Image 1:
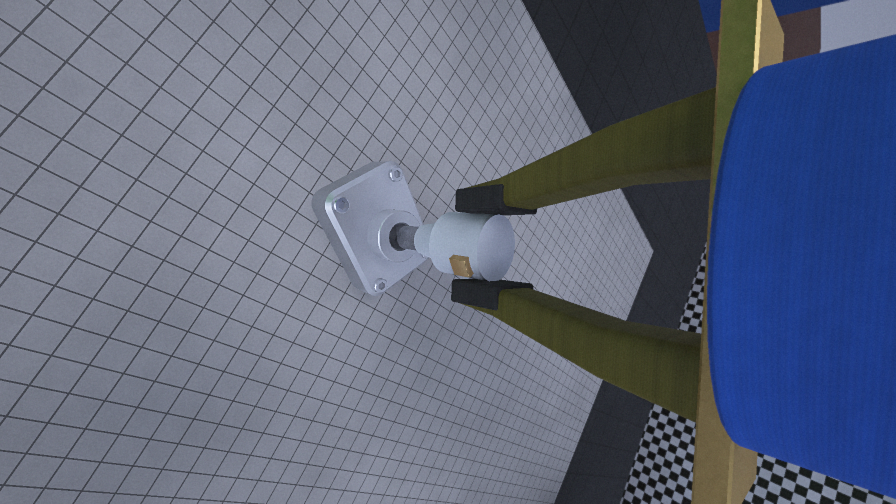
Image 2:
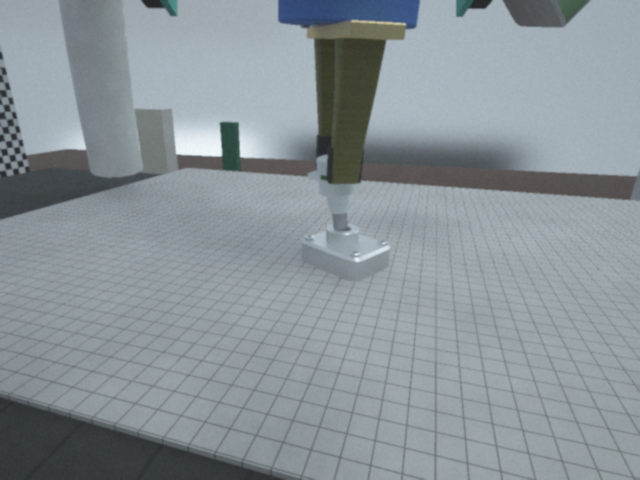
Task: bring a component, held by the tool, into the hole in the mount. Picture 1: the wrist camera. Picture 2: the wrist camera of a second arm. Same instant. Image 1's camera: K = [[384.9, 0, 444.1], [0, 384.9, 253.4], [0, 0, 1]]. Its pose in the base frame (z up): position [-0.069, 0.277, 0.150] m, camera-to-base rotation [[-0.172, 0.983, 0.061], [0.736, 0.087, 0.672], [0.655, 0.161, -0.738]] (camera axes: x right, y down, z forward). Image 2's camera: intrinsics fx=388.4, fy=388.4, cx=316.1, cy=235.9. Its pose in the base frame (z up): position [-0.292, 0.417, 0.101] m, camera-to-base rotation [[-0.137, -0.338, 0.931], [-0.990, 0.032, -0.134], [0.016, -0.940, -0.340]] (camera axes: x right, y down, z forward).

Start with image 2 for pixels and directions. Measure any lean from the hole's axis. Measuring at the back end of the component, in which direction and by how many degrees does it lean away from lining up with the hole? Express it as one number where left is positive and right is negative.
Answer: +6°

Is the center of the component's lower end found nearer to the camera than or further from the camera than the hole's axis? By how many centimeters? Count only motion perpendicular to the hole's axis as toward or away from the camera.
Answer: 0.05 cm nearer

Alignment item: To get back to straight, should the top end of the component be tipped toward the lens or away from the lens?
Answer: The top end should be tipped 5° away from the lens.

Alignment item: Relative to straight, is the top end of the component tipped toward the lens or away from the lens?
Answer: The top end is tipped 5° toward the lens.

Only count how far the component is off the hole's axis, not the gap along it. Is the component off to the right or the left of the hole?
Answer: It's off to the left.

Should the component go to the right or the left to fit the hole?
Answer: It should go to the right.
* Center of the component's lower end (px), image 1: (405, 237)
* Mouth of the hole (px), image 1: (401, 236)
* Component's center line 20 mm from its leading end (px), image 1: (442, 241)
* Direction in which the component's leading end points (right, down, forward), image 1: [-0.75, -0.11, 0.65]
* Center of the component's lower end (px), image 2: (340, 227)
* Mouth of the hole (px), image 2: (342, 228)
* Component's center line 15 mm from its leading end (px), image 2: (338, 204)
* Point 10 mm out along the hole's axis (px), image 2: (343, 213)
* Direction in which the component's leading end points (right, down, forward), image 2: [0.10, 0.91, 0.41]
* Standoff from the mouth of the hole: 0.08 cm
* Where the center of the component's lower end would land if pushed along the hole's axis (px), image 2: (340, 228)
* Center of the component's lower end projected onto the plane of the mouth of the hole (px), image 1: (404, 236)

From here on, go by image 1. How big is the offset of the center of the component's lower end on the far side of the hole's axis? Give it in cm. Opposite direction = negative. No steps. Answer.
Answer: 0.15

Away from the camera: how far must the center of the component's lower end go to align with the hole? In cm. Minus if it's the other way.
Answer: -0.15
